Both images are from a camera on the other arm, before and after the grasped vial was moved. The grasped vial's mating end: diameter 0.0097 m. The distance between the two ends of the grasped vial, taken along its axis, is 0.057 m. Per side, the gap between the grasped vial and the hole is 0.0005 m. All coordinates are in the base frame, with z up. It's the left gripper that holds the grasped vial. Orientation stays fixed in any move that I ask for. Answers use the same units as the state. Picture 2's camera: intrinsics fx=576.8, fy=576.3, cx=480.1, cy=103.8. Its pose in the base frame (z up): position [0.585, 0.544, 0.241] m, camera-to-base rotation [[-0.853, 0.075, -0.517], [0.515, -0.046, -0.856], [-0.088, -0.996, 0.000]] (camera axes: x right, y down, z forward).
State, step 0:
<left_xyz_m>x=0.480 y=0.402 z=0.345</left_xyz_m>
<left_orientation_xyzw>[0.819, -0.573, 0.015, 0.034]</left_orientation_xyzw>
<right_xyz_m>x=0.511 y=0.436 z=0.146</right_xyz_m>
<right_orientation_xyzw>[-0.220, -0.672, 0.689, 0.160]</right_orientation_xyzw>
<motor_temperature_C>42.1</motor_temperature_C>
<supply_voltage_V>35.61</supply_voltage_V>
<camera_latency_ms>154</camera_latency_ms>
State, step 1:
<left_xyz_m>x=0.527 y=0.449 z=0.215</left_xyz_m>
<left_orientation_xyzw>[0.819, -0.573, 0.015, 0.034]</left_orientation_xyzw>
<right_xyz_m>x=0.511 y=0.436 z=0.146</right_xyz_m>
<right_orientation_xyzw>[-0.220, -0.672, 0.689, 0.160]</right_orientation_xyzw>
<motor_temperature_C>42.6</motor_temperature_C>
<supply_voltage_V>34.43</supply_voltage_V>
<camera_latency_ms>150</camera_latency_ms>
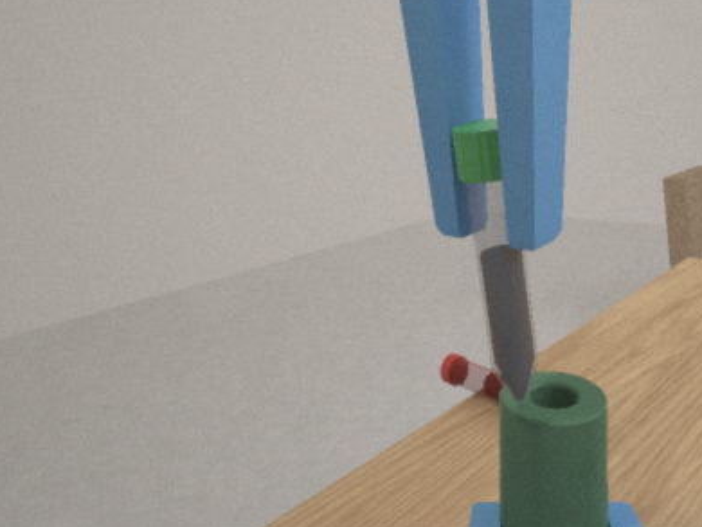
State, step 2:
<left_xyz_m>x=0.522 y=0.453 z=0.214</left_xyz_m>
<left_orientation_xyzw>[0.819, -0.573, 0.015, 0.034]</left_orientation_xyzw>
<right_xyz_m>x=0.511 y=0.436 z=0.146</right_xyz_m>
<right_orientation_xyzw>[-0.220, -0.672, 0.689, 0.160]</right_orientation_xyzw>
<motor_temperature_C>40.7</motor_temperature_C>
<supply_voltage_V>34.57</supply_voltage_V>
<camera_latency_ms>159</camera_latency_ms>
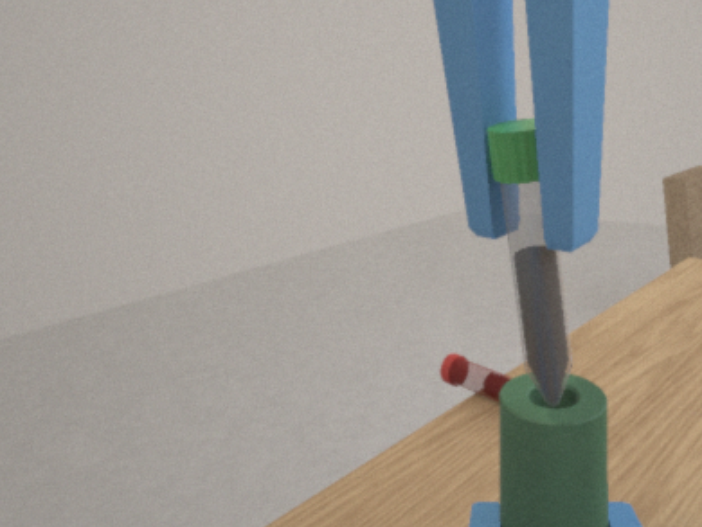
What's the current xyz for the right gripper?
x=0.511 y=0.436 z=0.146
